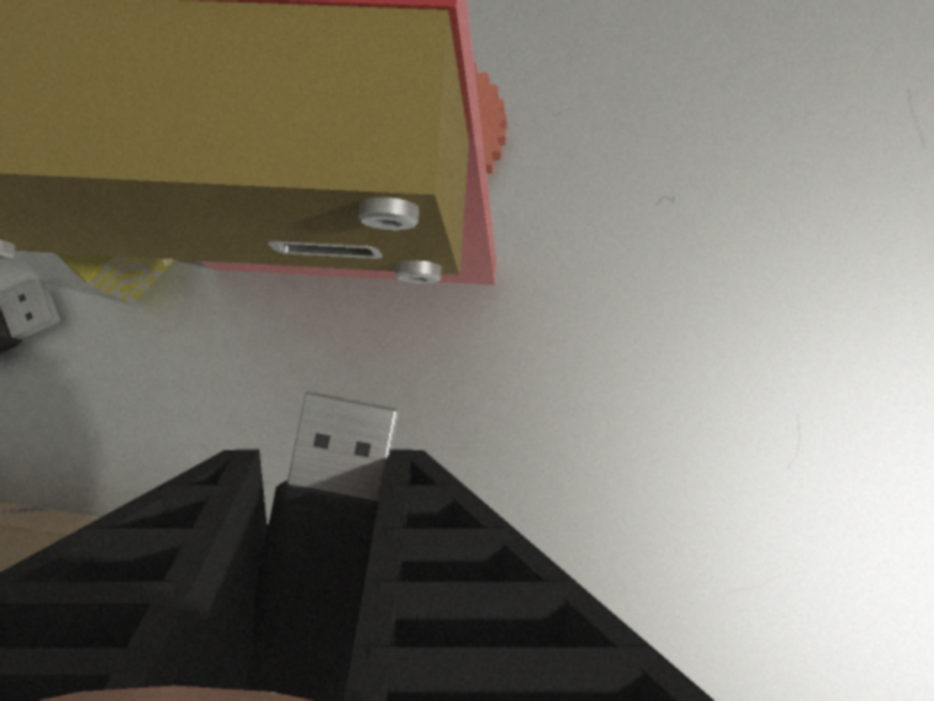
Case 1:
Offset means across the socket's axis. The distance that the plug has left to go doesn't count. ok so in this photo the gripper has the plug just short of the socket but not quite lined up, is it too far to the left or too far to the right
too far to the right

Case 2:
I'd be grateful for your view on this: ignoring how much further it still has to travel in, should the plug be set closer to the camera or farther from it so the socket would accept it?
farther

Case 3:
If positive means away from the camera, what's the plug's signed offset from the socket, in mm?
-3.5 mm

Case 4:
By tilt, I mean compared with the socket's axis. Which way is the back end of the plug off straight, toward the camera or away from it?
Away from the camera, by 6.2°.

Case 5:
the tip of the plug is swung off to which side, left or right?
right

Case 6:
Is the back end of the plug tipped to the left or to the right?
left
